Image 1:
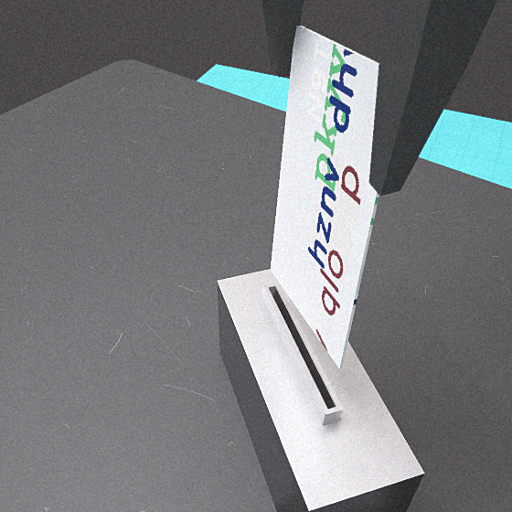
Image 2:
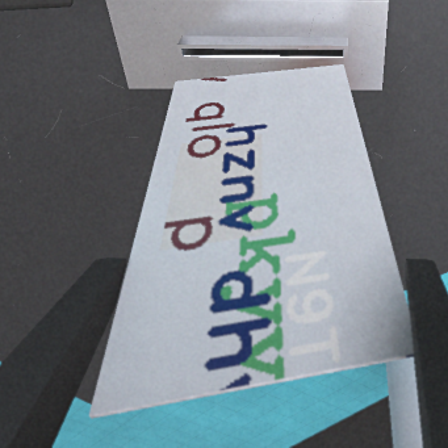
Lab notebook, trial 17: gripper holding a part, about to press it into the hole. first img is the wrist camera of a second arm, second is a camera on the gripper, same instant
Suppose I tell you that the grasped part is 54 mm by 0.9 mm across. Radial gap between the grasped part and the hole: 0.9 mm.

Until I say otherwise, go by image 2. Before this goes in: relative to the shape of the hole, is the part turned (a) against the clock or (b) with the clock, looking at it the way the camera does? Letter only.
a
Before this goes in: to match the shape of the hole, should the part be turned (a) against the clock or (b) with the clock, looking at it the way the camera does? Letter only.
b
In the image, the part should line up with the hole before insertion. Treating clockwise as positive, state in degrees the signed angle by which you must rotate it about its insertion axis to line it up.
+2°
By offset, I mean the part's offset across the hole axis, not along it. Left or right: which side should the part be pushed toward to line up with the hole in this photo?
left
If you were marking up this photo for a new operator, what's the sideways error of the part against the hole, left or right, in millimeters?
Right, 1.3 mm
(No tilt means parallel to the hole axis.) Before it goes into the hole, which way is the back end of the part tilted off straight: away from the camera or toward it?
The back end is tilted 3° away from the camera.
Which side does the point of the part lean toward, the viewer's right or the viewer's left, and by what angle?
The viewer's left, 9°
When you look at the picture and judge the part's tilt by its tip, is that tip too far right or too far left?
The tip is too far left.
